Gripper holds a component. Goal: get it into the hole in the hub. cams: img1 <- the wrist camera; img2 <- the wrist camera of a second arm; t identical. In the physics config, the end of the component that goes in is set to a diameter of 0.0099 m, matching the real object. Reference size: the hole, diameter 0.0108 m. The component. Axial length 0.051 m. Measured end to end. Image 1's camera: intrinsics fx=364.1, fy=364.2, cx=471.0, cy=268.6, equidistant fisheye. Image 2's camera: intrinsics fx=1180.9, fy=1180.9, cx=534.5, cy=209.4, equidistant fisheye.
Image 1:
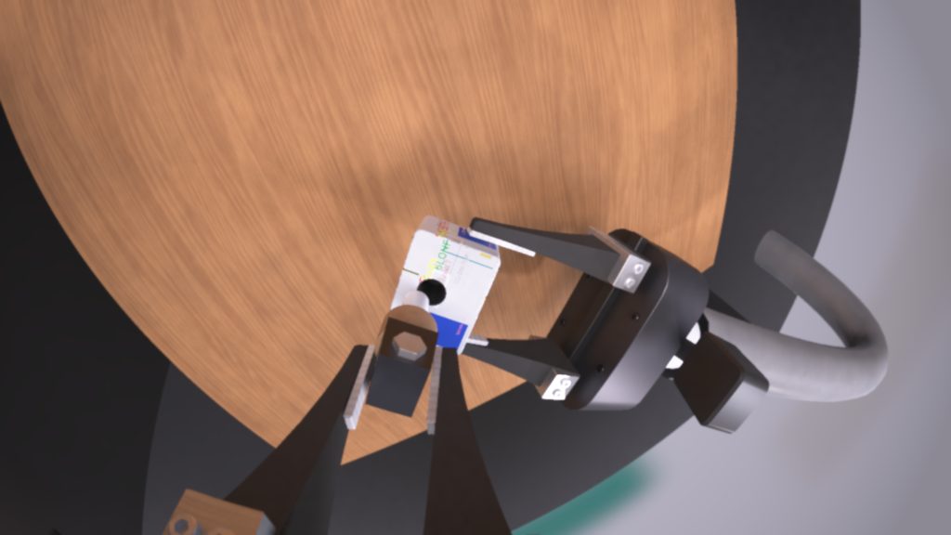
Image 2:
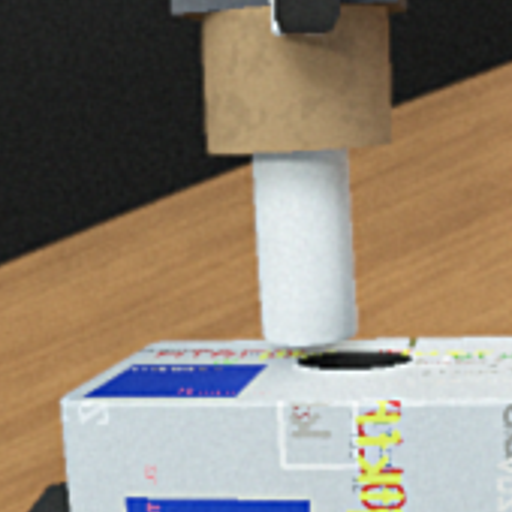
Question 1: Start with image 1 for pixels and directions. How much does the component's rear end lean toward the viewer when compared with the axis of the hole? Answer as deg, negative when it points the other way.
-1
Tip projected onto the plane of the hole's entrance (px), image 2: [311, 353]
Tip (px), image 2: [310, 336]
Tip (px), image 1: [416, 301]
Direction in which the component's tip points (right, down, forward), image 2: [0.03, 0.99, 0.10]
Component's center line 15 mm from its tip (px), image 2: [302, 193]
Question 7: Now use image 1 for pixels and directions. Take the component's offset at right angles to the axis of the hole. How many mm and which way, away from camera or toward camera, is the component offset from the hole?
4.9 mm away from the camera.
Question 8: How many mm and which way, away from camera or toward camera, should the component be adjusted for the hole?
4.9 mm toward the camera.
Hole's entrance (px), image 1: [431, 292]
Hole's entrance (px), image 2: [354, 360]
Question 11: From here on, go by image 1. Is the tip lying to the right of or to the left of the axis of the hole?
Left
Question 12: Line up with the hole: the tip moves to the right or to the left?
Right
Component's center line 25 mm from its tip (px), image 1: [407, 337]
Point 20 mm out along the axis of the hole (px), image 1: [424, 317]
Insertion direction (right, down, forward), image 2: [0.02, 1.00, 0.05]
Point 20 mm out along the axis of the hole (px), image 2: [348, 161]
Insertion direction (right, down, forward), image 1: [0.02, -0.36, 0.93]
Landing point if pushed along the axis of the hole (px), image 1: [417, 299]
